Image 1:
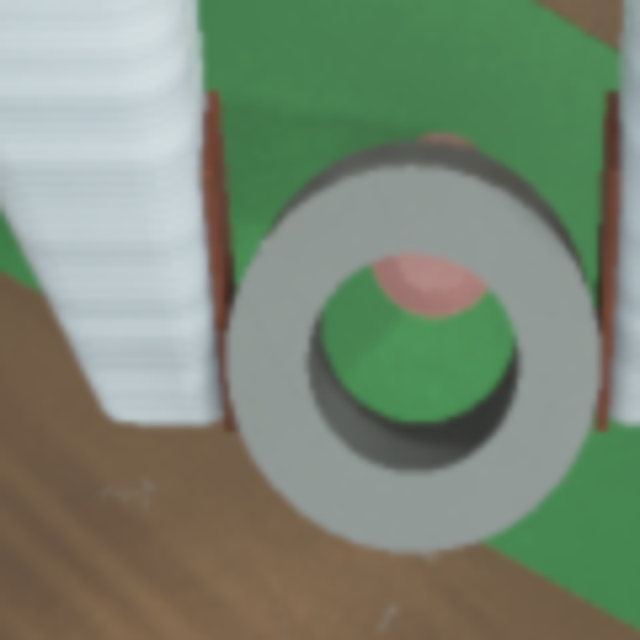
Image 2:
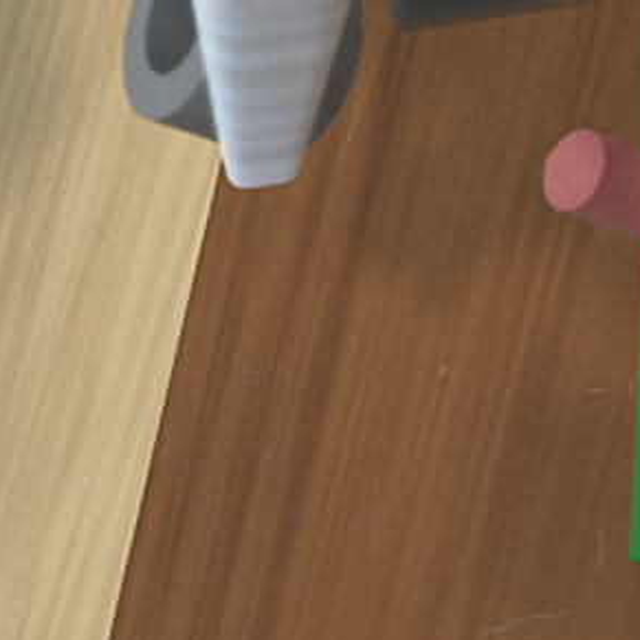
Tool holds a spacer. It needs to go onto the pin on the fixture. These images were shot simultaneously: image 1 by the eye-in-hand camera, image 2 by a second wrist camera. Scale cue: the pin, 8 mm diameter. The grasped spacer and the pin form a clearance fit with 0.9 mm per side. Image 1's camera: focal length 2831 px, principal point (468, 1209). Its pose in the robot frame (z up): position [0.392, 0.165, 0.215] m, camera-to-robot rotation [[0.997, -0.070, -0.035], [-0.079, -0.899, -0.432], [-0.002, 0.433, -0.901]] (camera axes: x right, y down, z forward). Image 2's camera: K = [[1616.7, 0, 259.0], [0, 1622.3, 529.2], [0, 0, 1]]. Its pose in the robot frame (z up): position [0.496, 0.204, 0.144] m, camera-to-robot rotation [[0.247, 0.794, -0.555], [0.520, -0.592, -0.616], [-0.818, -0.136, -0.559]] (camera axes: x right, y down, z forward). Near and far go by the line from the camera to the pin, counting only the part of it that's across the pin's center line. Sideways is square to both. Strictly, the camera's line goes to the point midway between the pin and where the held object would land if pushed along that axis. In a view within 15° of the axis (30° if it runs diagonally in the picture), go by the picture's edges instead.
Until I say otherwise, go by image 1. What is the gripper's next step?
It's lined up and straight, so slide it straight on.
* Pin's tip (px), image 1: (434, 252)
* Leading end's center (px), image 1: (418, 322)
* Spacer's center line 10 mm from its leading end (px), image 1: (414, 354)
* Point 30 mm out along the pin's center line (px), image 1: (427, 328)
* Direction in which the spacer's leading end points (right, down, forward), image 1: [0.00, -0.43, 0.90]
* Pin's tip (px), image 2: (561, 165)
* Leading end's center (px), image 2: (303, 62)
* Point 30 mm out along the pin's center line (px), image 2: (313, 74)
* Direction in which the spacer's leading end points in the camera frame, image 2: [0.82, 0.14, 0.56]
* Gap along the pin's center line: 31.4 mm
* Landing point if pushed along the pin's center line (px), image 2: (563, 159)
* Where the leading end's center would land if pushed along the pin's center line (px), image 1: (428, 243)
